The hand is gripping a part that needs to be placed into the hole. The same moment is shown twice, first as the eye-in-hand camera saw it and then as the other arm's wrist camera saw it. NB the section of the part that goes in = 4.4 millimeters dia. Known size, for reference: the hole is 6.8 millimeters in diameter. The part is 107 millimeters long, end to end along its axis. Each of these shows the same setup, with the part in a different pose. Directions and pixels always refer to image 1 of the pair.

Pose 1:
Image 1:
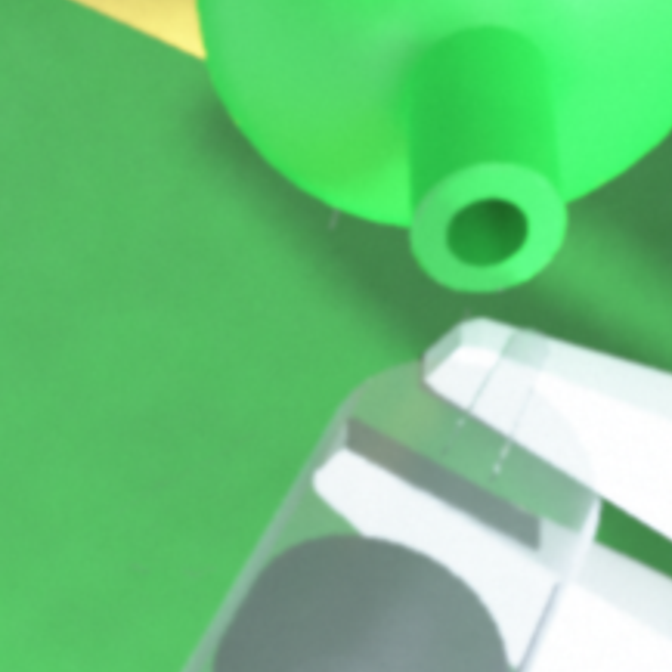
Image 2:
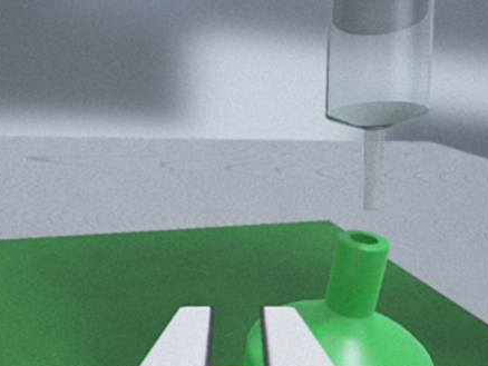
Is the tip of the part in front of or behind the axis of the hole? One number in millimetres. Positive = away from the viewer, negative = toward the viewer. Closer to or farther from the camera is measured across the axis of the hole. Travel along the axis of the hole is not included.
+4.6

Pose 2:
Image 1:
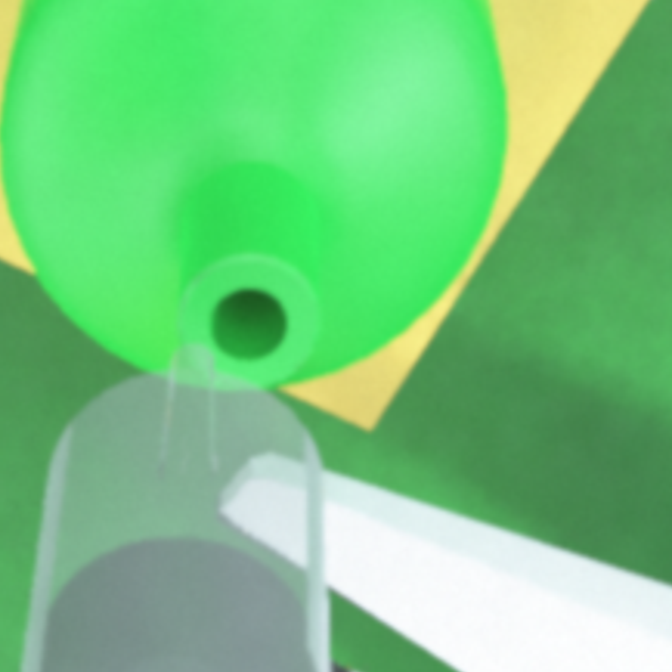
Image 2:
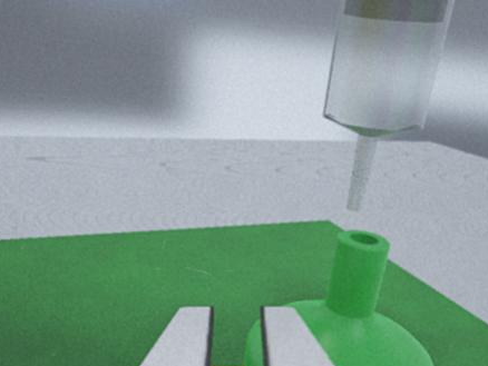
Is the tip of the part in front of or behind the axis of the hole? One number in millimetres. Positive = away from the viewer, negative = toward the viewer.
+0.3

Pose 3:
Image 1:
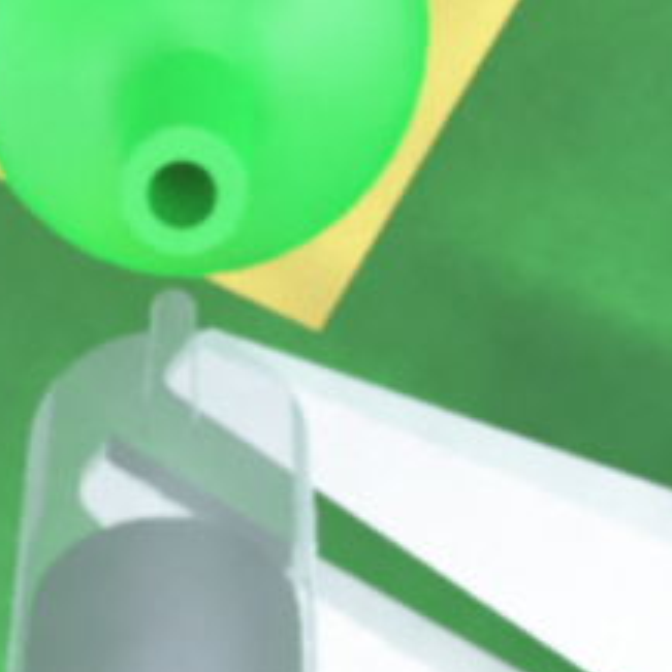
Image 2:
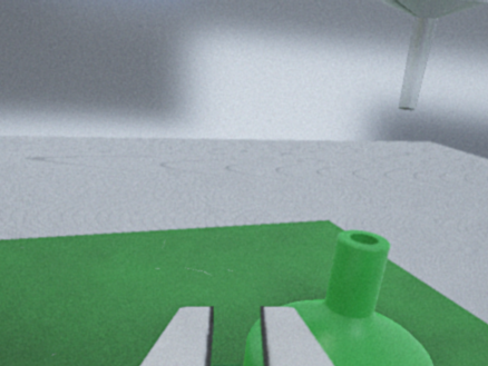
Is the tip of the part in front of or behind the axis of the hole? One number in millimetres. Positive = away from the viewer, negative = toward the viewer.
-4.2

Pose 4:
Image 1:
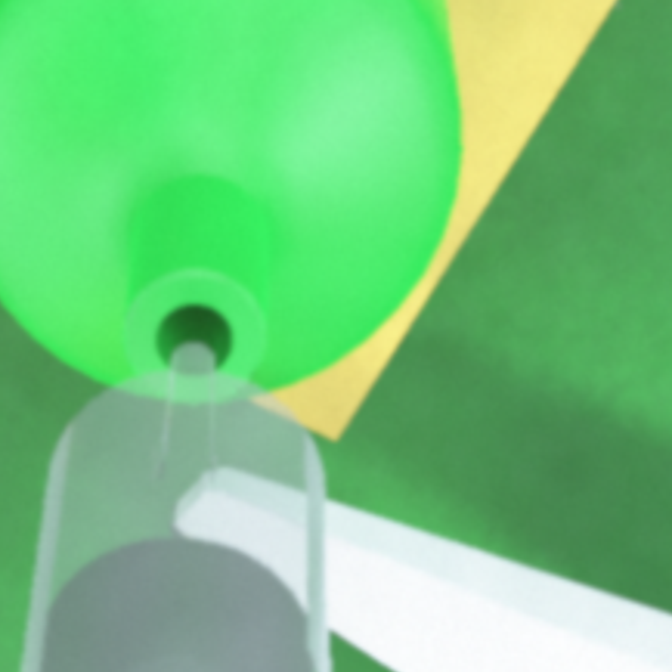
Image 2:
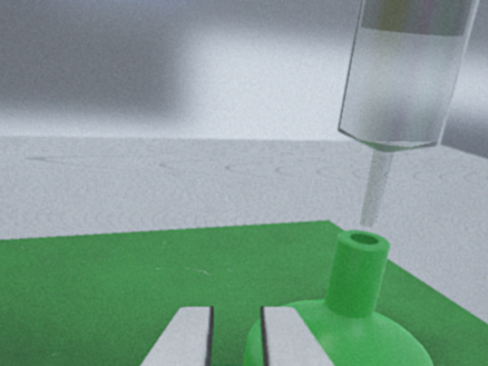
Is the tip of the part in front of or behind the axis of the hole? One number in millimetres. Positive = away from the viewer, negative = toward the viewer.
0.0

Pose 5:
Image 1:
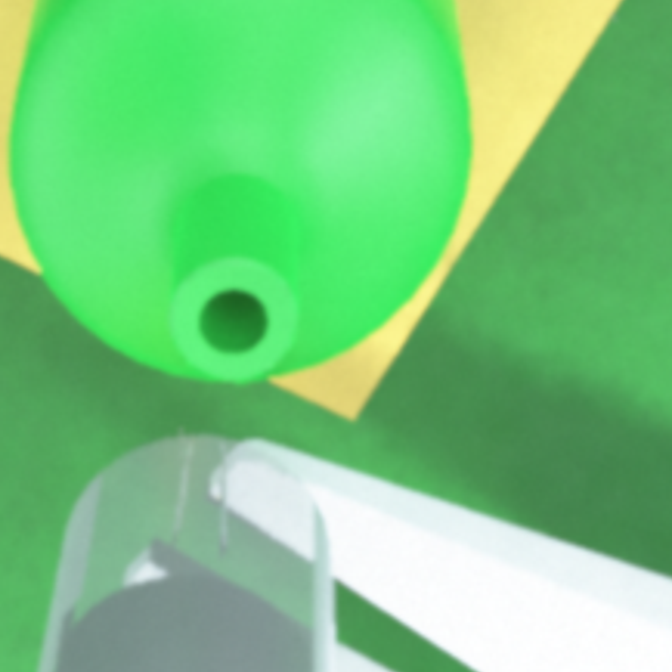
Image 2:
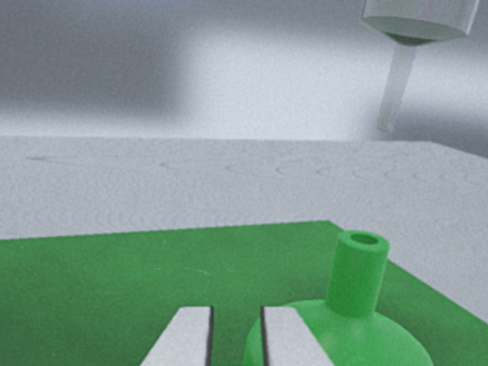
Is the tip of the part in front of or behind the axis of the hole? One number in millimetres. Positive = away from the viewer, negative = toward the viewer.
-0.8

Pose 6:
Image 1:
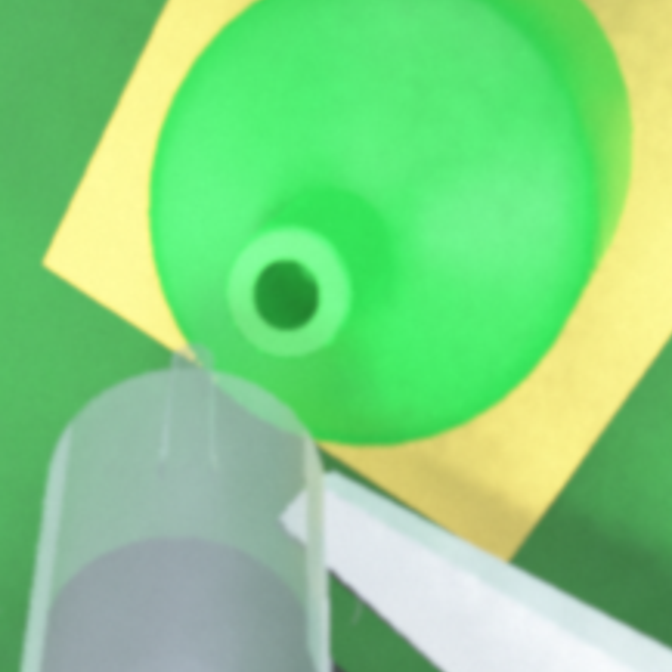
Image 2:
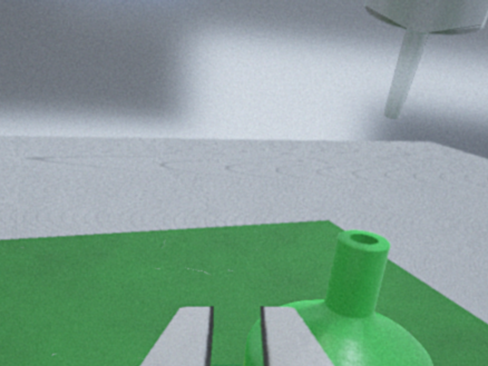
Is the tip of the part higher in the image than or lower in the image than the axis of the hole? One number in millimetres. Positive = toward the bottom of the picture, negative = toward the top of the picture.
-1.1
